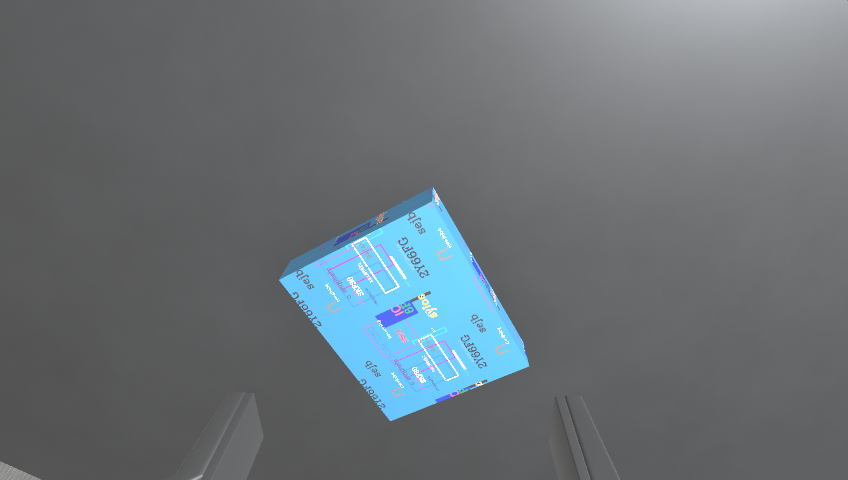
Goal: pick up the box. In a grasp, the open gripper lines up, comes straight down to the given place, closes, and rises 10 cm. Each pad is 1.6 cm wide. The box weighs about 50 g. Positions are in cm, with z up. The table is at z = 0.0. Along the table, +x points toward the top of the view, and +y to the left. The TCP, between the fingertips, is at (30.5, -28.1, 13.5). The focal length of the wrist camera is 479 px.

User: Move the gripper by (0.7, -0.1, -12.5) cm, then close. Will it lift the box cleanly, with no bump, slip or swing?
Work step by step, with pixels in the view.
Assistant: Open fingertips: (346, 211) and (503, 211)
Their height above the table: 1.0 cm
Way in: clear.
The fingers overlap it by 1.0 cm from their tips.
They only catch its edge, so the first finger pushes it aside.
Answer: No

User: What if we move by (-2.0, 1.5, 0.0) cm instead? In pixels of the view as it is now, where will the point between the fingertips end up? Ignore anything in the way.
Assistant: (351, 467)
